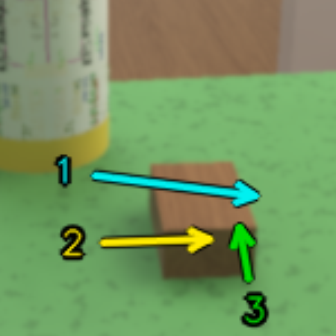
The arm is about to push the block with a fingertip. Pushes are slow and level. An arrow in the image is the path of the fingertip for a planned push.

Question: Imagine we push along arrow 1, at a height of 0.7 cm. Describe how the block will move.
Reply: It slides, and turns clockwise by about 50° (seen from above).
